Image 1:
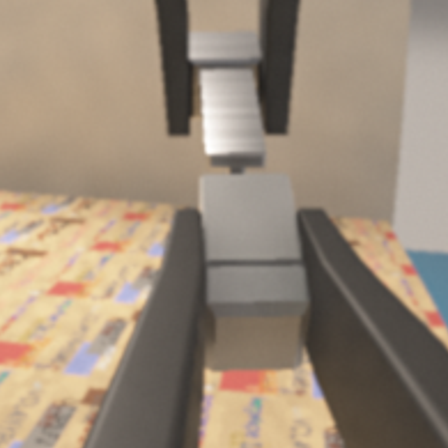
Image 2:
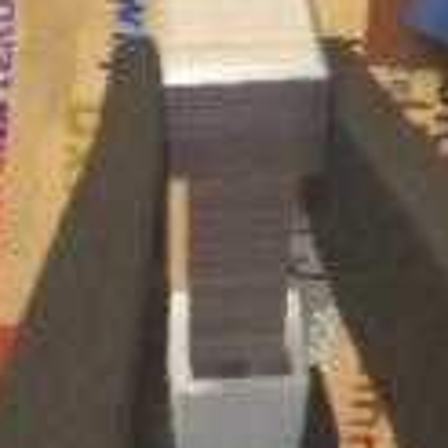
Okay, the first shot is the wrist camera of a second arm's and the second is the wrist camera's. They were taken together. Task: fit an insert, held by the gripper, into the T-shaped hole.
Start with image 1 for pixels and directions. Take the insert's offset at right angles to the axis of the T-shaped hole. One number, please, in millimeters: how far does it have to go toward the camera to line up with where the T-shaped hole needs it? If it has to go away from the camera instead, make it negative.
-3.2 mm

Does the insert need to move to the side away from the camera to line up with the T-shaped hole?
Yes

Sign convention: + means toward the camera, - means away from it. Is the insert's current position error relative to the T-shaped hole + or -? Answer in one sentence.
The error is +.

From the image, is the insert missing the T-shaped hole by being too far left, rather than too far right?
Yes
